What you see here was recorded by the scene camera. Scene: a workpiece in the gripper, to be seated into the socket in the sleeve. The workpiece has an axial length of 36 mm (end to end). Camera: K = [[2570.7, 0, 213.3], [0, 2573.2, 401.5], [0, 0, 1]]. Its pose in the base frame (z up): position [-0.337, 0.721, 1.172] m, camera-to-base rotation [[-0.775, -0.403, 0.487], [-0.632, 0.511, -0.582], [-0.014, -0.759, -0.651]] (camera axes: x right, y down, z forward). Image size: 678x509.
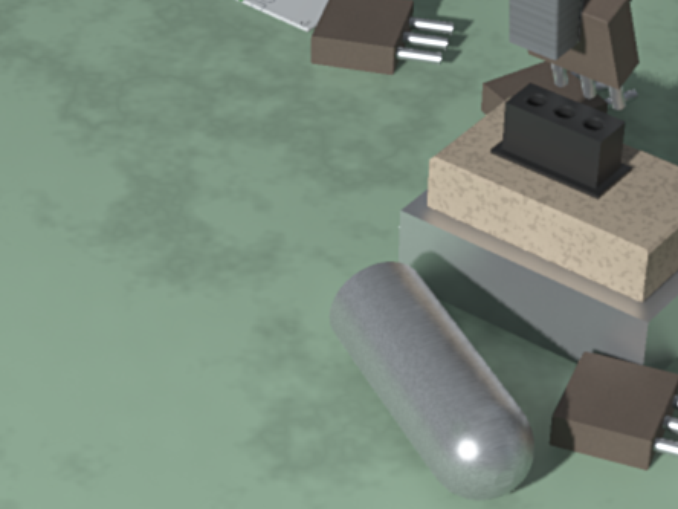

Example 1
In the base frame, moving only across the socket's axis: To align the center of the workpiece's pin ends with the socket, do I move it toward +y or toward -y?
+y
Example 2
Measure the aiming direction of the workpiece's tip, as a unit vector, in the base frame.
[-0.01, -0.34, -0.94]
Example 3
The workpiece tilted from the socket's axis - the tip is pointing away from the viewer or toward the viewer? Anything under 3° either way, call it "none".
Away
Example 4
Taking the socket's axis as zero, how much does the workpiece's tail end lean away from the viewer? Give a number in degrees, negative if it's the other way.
-17.0
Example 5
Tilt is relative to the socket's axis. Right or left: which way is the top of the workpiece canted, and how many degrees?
Left, 10.4 degrees
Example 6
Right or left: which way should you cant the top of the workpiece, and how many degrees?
Right, 10.4 degrees
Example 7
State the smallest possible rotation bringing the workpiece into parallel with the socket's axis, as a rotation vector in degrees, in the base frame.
[20, -1, 0]
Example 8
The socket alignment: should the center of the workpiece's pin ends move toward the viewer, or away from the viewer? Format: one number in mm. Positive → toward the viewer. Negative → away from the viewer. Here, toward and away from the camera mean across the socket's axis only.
7.5
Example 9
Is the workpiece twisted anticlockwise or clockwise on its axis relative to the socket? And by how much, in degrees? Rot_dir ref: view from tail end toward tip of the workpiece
0.1° clockwise
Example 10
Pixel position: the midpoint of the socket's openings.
(564, 111)
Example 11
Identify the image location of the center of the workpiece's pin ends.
(590, 93)
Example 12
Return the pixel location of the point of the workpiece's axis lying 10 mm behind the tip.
(584, 65)
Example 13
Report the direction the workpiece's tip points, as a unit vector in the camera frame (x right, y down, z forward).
[0.24, 0.55, 0.80]
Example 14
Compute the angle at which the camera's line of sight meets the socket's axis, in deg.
56.0
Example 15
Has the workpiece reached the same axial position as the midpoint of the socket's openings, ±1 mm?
Yes
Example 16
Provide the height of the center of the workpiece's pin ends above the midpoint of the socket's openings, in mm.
0.8
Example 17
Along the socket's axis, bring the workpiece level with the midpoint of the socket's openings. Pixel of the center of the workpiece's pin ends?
(589, 95)
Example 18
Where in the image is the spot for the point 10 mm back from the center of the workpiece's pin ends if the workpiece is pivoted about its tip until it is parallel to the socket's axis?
(593, 57)
